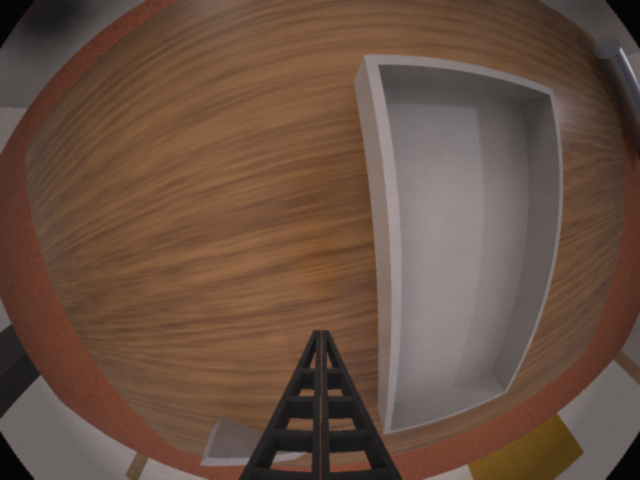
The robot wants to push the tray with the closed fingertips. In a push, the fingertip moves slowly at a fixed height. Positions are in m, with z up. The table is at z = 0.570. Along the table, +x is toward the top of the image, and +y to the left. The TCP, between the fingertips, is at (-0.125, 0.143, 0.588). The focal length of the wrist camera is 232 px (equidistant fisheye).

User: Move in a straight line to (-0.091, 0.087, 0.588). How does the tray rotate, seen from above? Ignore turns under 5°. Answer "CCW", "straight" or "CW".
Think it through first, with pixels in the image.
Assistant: The push goes from (321, 337) to (452, 265).
In the image, it goes mostly right.
The center of mass is at (471, 283). Projected to the push's height, it's at (482, 293).
The push's line passes above the center of mass.
Pushing right, above the center of mass, turns it clockwise.
Answer: CW
